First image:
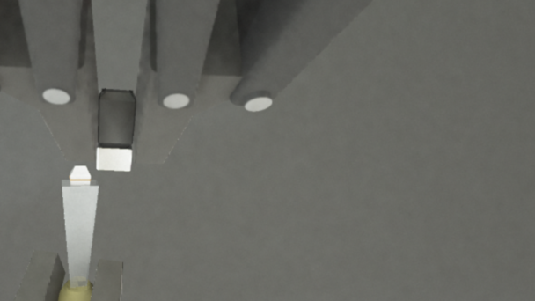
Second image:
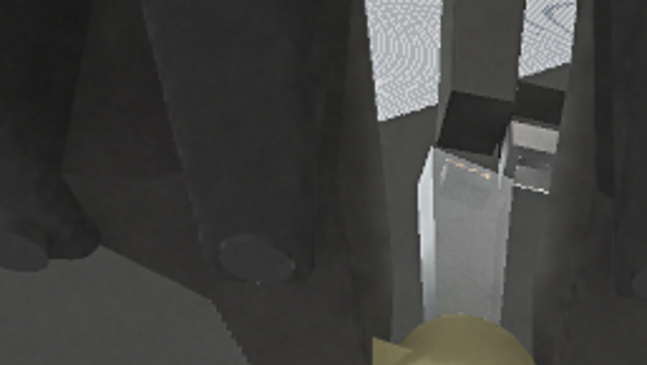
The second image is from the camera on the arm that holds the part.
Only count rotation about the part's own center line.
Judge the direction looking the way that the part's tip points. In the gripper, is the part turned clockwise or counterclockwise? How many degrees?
18.9° clockwise
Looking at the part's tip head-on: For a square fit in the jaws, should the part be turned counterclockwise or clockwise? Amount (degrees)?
18.9° clockwise
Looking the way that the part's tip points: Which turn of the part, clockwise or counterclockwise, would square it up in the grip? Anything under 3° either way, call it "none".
counterclockwise
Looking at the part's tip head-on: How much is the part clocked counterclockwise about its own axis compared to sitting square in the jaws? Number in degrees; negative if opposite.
18.9
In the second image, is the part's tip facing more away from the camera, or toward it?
away
